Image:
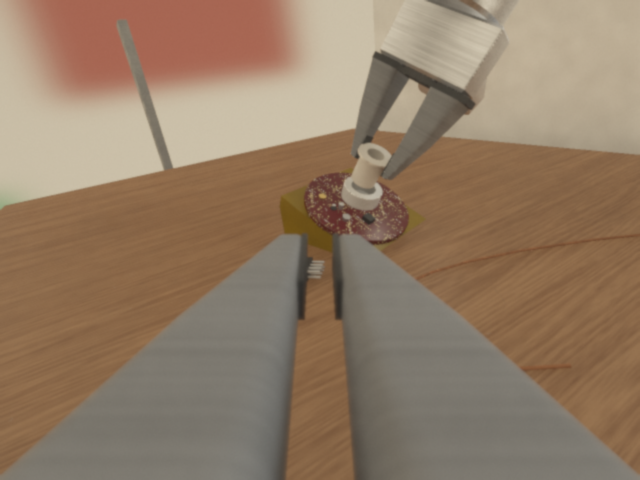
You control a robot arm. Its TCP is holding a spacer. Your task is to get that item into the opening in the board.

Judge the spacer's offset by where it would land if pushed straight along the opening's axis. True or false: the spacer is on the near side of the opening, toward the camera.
False
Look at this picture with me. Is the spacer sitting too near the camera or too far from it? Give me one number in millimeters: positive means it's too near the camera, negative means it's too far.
-4.9 mm
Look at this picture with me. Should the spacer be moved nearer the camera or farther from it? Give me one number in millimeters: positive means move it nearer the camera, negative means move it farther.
+4.9 mm
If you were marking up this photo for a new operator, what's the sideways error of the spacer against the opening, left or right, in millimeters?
Left, 2.7 mm
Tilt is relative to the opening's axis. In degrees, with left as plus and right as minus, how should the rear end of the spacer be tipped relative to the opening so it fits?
+6°
